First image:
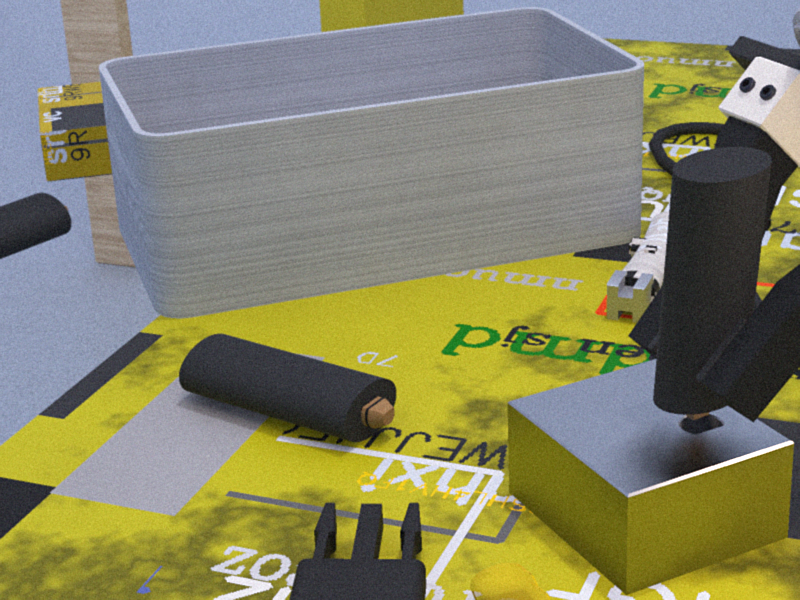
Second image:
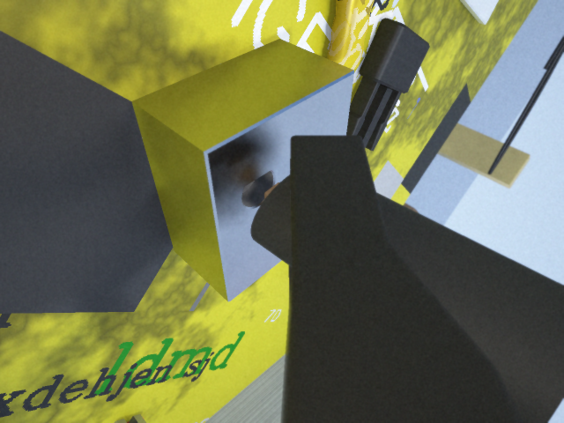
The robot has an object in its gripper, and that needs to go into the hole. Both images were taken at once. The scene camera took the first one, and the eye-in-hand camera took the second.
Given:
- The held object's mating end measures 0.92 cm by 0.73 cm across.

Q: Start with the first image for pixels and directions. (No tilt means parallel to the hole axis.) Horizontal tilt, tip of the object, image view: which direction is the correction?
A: Right
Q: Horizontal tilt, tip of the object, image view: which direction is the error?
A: Left
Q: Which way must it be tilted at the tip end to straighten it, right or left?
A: right
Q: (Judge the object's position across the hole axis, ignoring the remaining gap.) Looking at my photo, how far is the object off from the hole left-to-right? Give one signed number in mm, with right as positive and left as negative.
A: -1.2 mm
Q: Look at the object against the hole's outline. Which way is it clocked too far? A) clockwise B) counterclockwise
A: B
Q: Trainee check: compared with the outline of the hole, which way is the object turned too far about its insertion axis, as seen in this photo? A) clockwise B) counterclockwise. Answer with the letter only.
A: B
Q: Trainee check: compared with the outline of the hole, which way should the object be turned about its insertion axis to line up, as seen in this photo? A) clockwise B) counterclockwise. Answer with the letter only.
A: A
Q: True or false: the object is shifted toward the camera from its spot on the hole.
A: True
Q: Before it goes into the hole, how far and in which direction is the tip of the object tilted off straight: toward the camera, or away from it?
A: 4.1° away from the camera
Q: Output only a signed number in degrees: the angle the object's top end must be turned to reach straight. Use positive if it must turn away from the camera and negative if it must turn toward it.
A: 4.1
